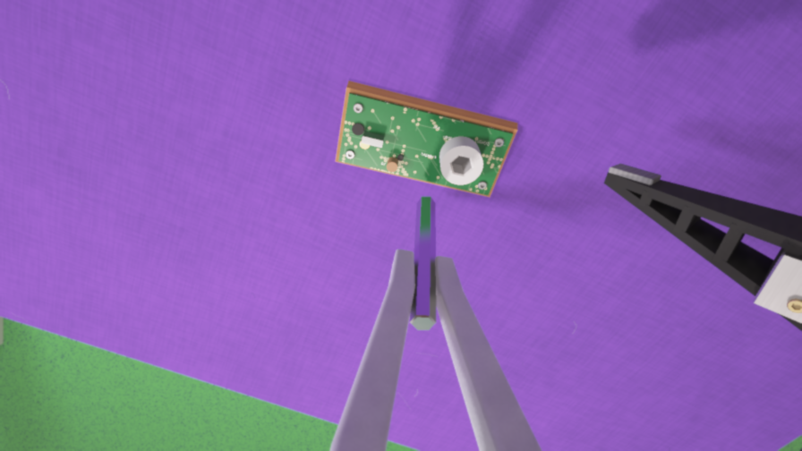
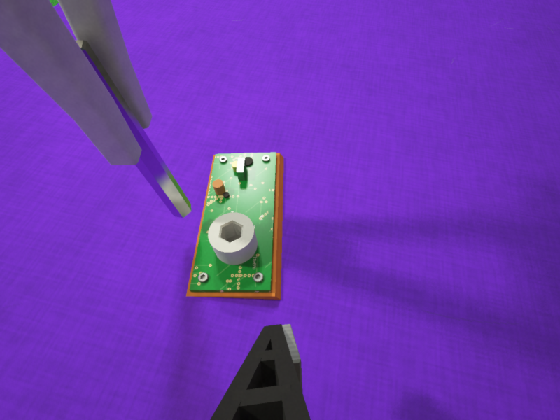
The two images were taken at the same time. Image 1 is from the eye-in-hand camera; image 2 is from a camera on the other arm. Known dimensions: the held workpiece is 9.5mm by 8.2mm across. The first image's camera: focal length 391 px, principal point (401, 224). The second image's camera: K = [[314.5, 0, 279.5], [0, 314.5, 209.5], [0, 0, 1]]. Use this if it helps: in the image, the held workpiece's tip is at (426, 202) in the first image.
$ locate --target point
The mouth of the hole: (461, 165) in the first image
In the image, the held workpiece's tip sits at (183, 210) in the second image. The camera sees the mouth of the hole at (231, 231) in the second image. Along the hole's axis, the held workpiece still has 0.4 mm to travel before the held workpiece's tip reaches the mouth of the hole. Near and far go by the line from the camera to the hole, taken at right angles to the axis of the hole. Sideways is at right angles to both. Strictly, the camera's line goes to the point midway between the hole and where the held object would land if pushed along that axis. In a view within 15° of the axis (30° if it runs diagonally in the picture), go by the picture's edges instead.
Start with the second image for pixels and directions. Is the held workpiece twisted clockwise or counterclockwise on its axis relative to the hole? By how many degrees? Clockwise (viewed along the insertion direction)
Counterclockwise, 16 degrees
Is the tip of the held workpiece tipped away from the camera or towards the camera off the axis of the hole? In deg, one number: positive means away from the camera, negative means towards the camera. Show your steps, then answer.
Tip at (183, 210)
30 mm back along its center line: (152, 166)
If it were straight, that would be at (158, 166)
The difference has a component of 2.3 px away from the camera
At about 1.8 px/mm, that's 2.3 / 1.8 = 1.3 mm
Its tail end leans asin(1.3 / 30) = 2° that way, so its tip points towards the camera
So: -2
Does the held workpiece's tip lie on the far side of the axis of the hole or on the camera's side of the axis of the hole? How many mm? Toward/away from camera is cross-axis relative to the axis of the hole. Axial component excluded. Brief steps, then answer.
The second image: tip at (183, 210), hole at (231, 231)
The first image: tip at (426, 202), hole at (461, 165)
Let g be the gap along the axis, d the offset away from the second image's camera, and s the offset to the right in the second image
s ≈ -15.1 mm
In the second image it looks 16.9 mm out along the axis: 0.54 g + 0.84 d + 0.08 s = 16.9
In the first image it looks -21.2 mm across the axis (right is positive): -1.0 d - 0.02 s = -21.2
Solving: g = 0.1 mm, d = 21.5 mm
So: Far side, 21.5 mm
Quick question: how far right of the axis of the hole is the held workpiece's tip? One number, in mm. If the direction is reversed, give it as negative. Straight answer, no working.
-15.1
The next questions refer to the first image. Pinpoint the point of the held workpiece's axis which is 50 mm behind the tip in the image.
(424, 271)
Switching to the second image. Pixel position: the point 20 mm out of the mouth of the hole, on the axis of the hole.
(221, 205)
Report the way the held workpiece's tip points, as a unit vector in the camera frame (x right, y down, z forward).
[0.14, 0.56, 0.81]
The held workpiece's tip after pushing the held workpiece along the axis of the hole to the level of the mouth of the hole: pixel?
(183, 210)
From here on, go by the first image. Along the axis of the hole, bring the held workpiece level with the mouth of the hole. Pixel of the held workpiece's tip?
(426, 202)
